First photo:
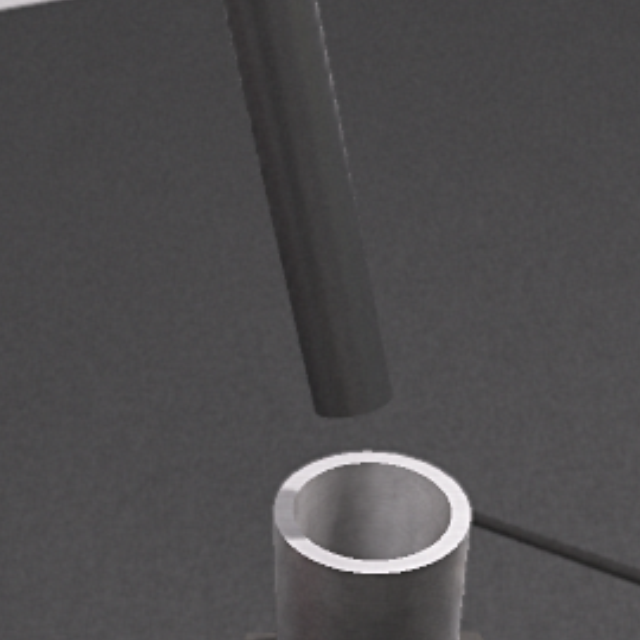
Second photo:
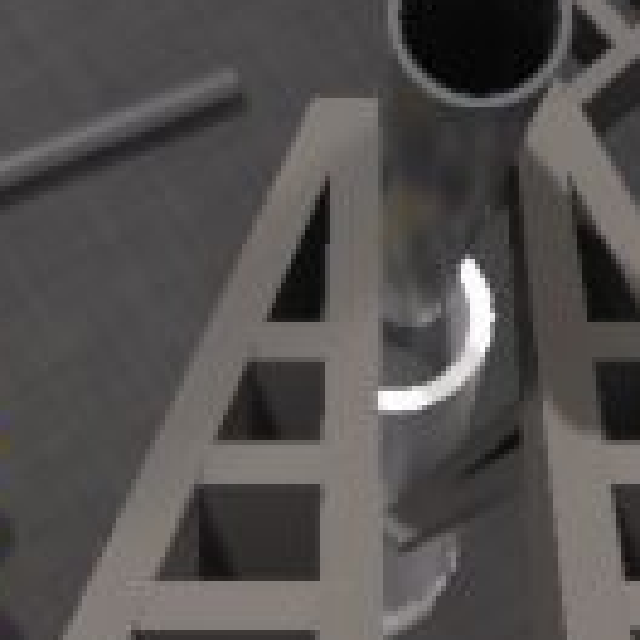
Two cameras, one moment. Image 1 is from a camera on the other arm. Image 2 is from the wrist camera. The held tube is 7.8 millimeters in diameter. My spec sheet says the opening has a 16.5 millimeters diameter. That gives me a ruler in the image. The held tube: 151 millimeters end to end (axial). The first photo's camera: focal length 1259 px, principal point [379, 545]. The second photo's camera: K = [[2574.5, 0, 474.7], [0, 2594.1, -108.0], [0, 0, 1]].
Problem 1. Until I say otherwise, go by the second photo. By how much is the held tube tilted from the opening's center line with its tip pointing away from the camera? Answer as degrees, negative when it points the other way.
+18

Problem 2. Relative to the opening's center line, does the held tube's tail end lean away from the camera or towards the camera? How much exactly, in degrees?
18 degrees towards

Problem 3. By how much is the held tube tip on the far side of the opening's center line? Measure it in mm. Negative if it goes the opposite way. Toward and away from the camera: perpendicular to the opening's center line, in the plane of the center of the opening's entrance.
-2

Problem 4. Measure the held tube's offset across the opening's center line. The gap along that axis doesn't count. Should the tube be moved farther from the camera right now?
Yes

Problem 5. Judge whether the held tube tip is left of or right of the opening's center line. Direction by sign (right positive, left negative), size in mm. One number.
+1

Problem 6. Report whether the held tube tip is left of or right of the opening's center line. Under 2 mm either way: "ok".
ok
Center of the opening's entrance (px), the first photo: [372, 509]
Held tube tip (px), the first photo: [353, 402]
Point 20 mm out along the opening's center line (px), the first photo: [379, 340]
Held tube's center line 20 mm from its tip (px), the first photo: [310, 196]
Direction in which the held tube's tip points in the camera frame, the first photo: [0.19, 0.88, 0.45]
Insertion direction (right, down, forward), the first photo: [-0.03, 0.77, 0.64]
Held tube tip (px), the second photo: [409, 287]
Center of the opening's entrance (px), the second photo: [393, 314]
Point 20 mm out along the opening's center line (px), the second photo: [405, 238]
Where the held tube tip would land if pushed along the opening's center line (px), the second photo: [401, 334]
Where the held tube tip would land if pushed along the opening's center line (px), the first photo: [351, 505]

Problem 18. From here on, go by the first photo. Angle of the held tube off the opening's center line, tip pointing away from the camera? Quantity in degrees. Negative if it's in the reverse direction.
-13

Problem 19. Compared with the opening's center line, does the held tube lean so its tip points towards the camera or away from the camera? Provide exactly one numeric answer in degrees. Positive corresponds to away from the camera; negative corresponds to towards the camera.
-13
